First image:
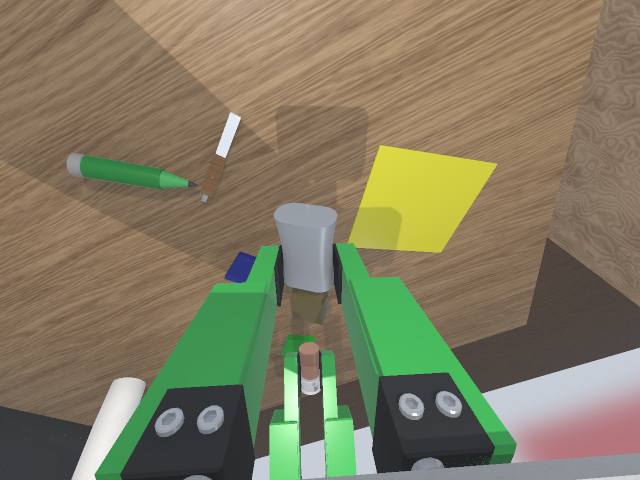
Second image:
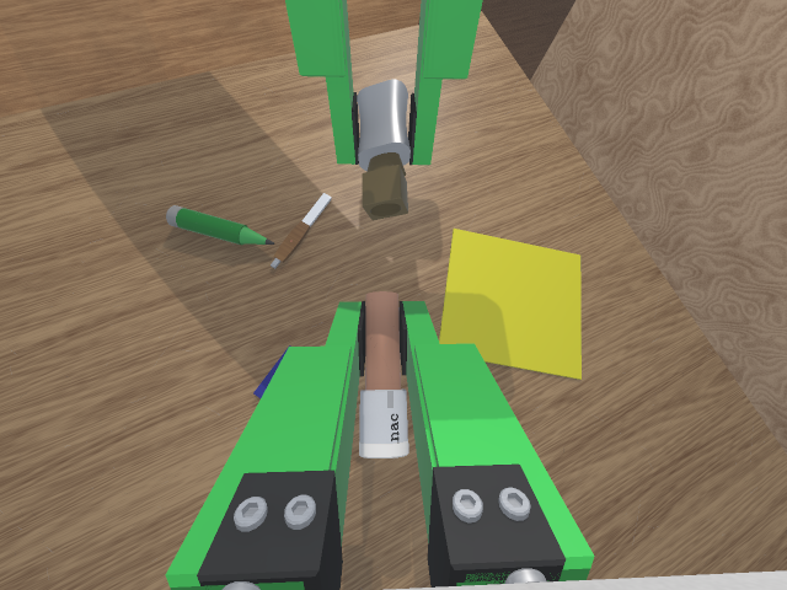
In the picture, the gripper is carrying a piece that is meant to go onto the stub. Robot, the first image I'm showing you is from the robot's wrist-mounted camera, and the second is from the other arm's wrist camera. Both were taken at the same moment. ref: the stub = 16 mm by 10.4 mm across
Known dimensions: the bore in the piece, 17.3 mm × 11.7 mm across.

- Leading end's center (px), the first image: (310, 311)
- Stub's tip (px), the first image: (309, 348)
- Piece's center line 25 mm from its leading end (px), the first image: (309, 287)
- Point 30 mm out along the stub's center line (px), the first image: (307, 326)
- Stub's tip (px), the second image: (382, 294)
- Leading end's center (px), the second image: (385, 210)
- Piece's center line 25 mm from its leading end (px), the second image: (384, 171)
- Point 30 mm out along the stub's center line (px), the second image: (381, 239)
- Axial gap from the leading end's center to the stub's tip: 47.6 mm
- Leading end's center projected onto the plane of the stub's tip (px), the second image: (387, 294)
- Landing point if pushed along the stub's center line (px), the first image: (312, 348)

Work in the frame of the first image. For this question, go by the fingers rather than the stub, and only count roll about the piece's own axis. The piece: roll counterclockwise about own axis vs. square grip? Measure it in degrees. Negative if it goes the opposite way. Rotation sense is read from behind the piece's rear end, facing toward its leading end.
-19.0

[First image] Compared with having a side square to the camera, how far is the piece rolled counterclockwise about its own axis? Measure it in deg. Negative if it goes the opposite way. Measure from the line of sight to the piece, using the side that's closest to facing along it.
-20.0

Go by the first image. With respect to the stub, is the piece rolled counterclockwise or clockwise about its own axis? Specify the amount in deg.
19.0° clockwise

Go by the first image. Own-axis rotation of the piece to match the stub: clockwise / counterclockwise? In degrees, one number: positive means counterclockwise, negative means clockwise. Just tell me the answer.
19.0
